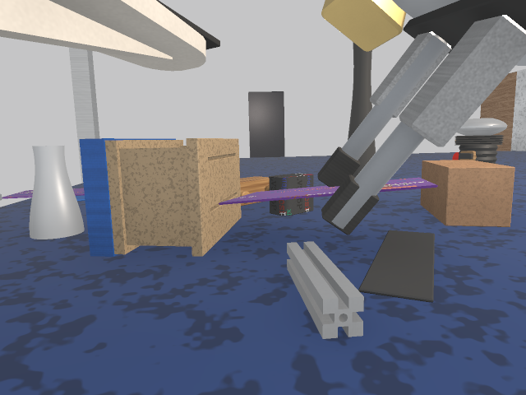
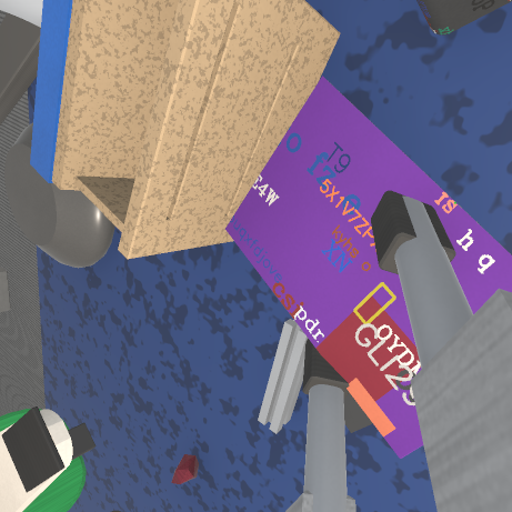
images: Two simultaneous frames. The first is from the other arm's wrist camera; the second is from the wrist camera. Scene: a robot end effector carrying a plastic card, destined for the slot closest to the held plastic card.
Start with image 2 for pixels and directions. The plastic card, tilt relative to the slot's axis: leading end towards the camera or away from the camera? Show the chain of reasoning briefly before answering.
If it were straight, the plastic card would be seen about 56° from end-on
It's seen about 53° from end-on
Its tail end leans 56 - 53 = 3° towards the camera, so its leading end points away from the camera
Final answer: Away
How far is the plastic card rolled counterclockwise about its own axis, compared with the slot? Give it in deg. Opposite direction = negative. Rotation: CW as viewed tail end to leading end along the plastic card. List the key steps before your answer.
Across its leading end, its midline runs from (227, 225) to (319, 81)
Matched to the slot, that would run from (231, 225) to (316, 79)
So it's rolled about 3° clockwise
Final answer: -3
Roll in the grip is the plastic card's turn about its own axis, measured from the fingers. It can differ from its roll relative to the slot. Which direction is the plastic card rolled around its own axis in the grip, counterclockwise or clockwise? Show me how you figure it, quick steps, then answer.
Across its leading end, its midline runs from (227, 225) to (319, 81)
Square in the fingers, that would run from (243, 224) to (302, 73)
So it's rolled about 15° clockwise
Final answer: Clockwise
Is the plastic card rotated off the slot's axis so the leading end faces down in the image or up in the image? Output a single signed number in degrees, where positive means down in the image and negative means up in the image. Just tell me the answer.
-9
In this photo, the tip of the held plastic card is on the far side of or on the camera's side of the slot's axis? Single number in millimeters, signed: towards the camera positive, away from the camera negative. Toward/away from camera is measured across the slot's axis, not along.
1.2
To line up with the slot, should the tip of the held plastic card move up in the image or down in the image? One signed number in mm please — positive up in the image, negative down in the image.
2.8
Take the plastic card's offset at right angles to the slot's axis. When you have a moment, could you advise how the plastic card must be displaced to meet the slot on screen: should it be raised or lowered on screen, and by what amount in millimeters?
Raised, 2.8 mm
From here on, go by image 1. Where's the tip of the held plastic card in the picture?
(240, 197)
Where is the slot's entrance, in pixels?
(225, 200)
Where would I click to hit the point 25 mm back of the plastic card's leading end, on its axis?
(289, 193)
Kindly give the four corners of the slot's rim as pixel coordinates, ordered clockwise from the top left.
(211, 208), (236, 192), (237, 194), (211, 211)
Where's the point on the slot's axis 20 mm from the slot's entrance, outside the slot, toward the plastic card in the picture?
(264, 200)
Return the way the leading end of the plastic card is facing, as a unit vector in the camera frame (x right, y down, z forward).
[-0.95, 0.08, 0.29]
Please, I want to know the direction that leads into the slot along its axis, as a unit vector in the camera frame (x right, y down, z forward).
[-0.99, 0.00, 0.15]
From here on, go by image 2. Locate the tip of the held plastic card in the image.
(268, 161)
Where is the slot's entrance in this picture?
(257, 140)
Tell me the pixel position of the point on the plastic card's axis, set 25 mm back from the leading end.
(320, 220)
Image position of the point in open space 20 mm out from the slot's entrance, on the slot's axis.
(304, 177)
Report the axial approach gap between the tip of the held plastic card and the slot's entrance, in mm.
8.0
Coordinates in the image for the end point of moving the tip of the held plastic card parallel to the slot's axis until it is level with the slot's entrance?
(249, 147)
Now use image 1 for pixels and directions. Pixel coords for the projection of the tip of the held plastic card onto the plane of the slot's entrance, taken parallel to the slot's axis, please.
(224, 197)
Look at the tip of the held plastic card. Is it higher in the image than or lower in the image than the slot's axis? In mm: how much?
1.6 mm higher
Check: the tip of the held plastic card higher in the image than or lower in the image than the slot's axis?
Higher
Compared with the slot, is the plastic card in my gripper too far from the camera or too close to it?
It's too close to the camera.
